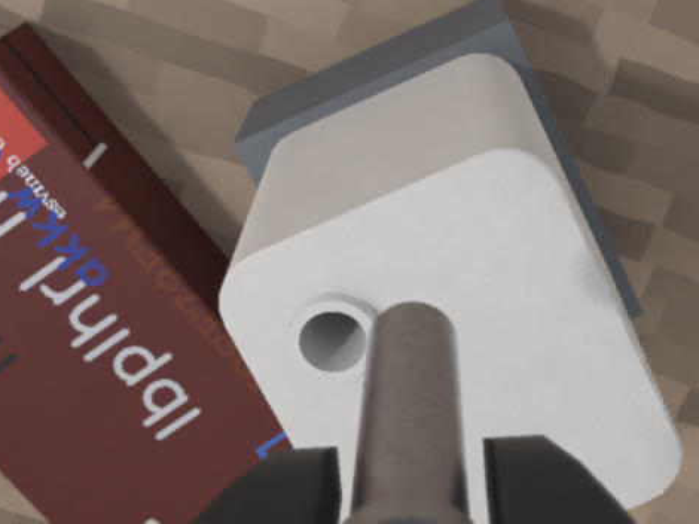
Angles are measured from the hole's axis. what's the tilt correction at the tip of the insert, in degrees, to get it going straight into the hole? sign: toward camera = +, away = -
+2°

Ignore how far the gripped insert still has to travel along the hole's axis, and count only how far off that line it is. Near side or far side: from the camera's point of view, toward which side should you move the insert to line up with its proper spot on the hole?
Far side

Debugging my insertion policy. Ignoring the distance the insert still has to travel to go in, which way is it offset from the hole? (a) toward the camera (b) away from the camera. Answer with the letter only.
a

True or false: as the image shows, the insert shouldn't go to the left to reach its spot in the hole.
False

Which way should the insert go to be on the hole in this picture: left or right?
left

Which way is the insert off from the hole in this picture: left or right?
right
